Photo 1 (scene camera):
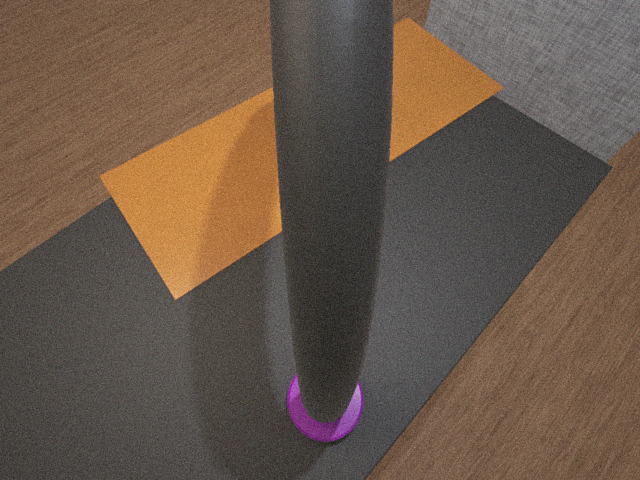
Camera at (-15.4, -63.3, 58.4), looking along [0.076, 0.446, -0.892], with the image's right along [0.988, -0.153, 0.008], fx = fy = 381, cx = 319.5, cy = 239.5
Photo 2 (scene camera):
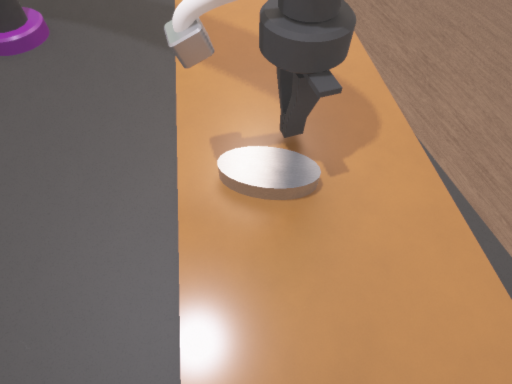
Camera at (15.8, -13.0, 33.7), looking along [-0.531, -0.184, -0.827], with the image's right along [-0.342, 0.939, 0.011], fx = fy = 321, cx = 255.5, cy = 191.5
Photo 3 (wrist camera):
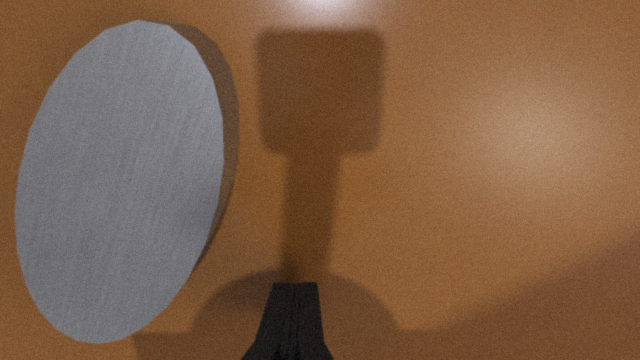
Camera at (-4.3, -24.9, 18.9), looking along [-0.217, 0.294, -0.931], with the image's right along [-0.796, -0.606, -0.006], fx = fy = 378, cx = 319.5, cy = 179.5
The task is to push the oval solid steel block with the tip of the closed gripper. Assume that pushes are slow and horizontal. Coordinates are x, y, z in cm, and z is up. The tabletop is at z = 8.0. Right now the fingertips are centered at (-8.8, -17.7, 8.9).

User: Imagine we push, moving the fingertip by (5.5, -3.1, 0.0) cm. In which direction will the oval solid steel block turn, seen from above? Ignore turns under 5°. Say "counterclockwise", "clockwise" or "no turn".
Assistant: counterclockwise

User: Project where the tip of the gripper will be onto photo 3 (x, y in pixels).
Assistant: (199, 139)

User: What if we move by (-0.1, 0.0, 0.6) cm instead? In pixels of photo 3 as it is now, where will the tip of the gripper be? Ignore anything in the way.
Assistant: (297, 323)
